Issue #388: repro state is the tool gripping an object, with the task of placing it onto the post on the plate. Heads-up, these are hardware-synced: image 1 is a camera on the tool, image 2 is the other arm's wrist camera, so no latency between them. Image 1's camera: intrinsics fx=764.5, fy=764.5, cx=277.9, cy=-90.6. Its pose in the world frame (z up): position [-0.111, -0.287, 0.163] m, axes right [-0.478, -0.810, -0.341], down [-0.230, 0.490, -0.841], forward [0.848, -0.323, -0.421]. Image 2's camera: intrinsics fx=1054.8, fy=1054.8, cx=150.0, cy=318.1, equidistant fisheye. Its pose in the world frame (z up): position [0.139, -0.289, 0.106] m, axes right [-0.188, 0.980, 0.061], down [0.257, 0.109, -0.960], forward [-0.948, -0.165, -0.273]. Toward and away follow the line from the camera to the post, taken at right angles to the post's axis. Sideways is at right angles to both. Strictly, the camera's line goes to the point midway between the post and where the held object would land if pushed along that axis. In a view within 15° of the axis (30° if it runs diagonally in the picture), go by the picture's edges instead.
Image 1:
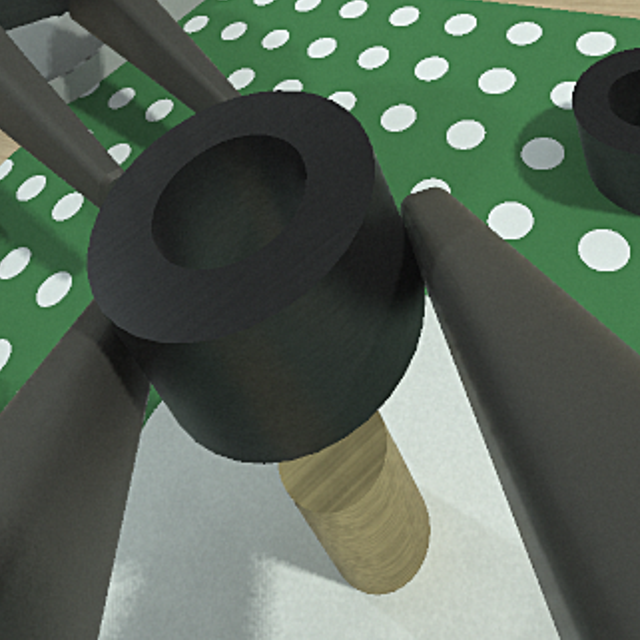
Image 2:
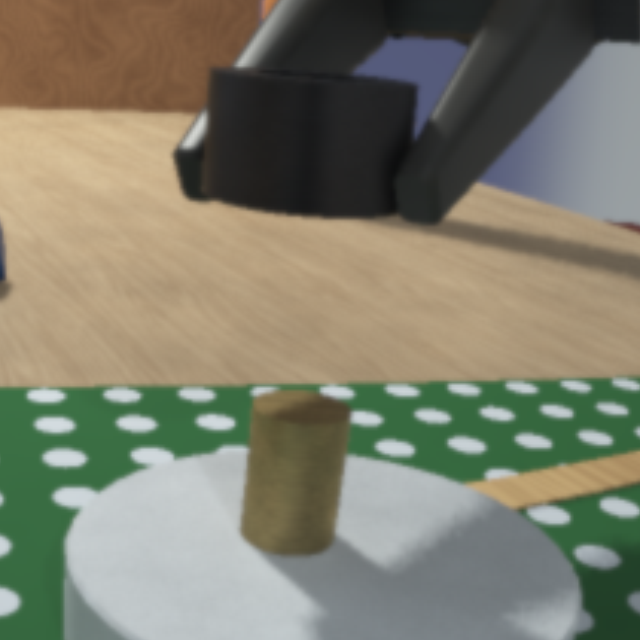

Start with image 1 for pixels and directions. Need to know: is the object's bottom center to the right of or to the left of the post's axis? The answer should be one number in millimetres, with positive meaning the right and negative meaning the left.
3.9

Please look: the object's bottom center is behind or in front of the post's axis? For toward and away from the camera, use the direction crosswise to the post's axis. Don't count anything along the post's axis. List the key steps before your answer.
Image 1: bottom at [289, 312], post at [331, 446]
Image 2: bottom at [304, 198], post at [302, 406]
Let g be the gap along the axis, d the offset away from image 1's camera, and s the offset to the right in image 1
s ≈ 3.9 mm
In image 1 it looks 14.3 mm out along the axis: 0.53 g + 0.84 d - 0.02 s = 14.3
In image 2 it looks 35.3 mm out along the axis: 0.94 g - 0.34 d + 0.03 s = 35.3
Solving: g = 35.5 mm, d = -5.3 mm
Answer: in front
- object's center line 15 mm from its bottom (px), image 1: [247, 232]
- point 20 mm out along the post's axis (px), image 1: [287, 368]
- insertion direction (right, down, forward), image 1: [0.34, 0.84, 0.42]
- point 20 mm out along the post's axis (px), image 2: [314, 295]
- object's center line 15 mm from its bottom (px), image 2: [311, 111]
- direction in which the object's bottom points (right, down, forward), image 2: [-0.05, 0.96, 0.29]
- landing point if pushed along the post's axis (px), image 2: [285, 393]
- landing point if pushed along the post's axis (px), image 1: [370, 461]

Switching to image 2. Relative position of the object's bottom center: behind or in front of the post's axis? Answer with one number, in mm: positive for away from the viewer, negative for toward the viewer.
5.8

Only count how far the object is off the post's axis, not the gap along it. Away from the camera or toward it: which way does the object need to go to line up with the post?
toward
